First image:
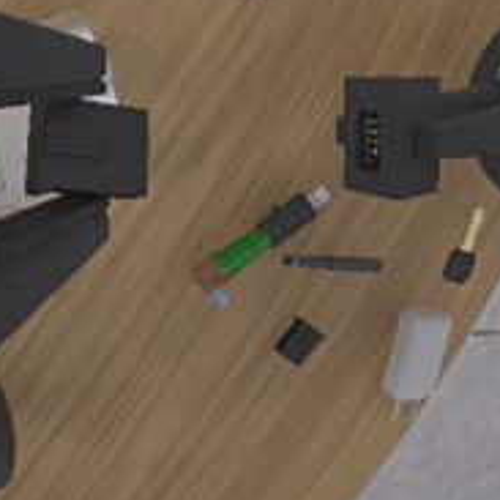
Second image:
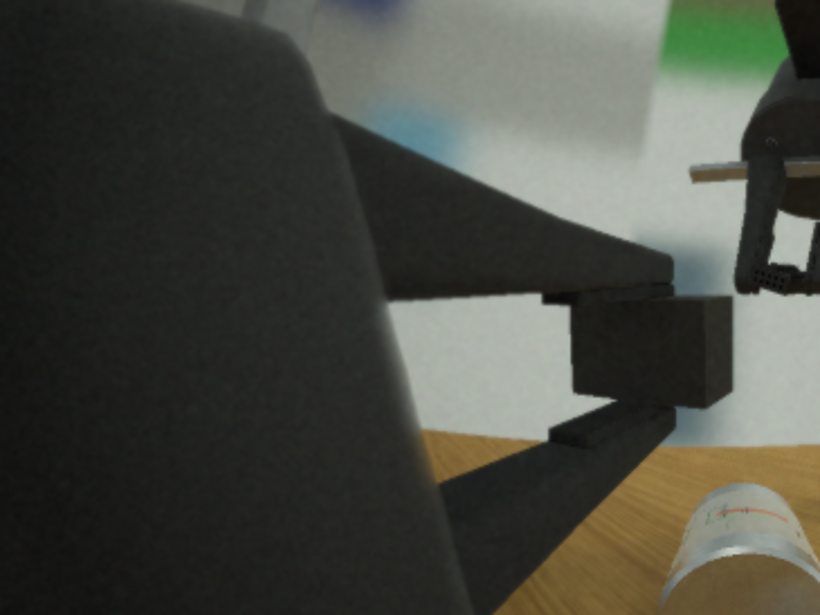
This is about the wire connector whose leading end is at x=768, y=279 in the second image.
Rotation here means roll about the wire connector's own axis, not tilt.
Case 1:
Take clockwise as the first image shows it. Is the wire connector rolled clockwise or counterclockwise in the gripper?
counterclockwise
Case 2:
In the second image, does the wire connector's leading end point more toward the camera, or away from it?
toward
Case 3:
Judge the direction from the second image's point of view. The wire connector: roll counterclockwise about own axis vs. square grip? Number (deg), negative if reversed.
-16
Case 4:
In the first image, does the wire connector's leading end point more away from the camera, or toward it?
away
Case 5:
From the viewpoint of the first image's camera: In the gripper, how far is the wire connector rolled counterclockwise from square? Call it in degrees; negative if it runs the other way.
+16
